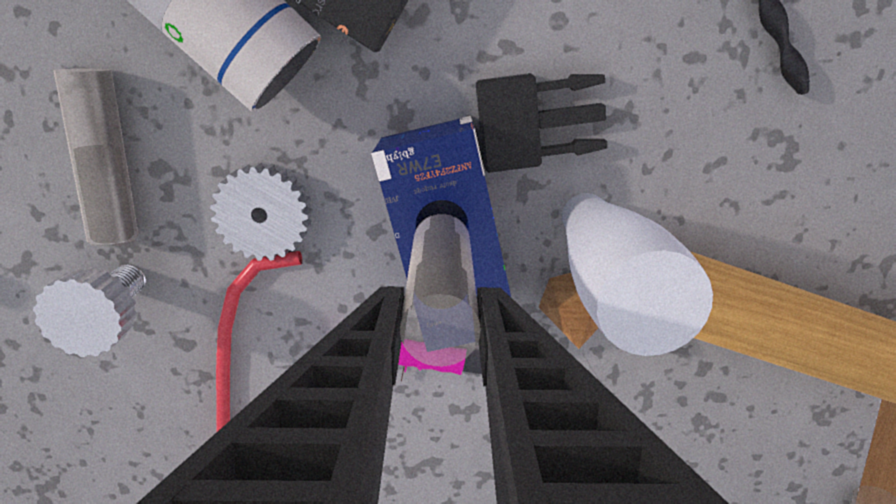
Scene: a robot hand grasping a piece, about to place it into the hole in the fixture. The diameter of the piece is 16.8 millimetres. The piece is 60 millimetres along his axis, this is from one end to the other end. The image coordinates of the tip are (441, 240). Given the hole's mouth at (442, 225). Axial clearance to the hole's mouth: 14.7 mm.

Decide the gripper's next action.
It's lined up and straight, so push it straight in.
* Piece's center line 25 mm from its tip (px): (441, 270)
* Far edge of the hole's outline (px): (441, 251)
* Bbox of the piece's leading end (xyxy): [416, 216, 466, 263]
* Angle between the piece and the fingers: 0°
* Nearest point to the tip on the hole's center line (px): (441, 240)
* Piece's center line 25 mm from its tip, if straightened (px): (441, 270)
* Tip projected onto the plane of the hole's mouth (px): (442, 225)
